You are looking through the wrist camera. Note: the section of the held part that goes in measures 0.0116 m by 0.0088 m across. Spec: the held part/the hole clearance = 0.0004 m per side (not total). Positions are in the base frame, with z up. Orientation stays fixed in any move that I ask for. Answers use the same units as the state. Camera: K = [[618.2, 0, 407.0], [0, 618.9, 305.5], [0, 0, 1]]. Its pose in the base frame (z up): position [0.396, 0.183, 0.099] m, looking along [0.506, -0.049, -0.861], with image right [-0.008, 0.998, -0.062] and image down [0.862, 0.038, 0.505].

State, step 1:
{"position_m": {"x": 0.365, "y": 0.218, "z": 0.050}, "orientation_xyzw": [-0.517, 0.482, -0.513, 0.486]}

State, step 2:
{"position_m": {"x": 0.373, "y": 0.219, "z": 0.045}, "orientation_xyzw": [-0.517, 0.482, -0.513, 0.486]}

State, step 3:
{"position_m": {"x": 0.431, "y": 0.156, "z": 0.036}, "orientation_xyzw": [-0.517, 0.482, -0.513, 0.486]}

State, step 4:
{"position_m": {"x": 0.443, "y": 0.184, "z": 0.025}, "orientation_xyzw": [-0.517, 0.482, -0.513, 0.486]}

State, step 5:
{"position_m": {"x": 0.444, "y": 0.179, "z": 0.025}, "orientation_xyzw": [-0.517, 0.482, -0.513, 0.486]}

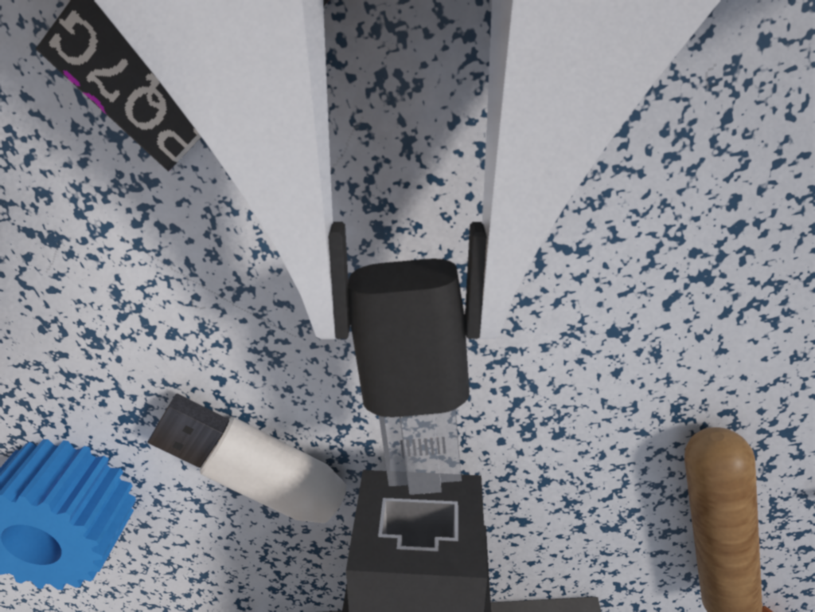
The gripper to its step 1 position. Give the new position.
{"x": 0.365, "y": 0.218, "z": 0.050}
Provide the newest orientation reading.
[-0.517, 0.482, -0.513, 0.486]
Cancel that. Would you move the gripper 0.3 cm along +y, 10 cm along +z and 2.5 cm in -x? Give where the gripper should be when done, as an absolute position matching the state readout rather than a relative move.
{"x": 0.419, "y": 0.182, "z": 0.125}
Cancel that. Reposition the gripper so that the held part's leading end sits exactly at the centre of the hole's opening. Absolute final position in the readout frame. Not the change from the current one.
{"x": 0.456, "y": 0.178, "z": 0.025}
